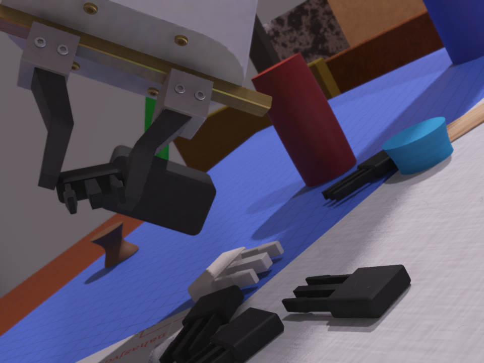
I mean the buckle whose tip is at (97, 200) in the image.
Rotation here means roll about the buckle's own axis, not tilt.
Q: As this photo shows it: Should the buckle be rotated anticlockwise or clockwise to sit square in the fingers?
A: clockwise
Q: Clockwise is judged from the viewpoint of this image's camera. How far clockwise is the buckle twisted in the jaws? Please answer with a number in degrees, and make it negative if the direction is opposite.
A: -27
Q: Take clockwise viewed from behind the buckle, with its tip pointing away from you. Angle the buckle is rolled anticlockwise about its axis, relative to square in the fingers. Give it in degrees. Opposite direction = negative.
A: -27
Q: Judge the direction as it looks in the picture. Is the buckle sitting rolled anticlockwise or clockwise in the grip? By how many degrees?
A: 27° anticlockwise
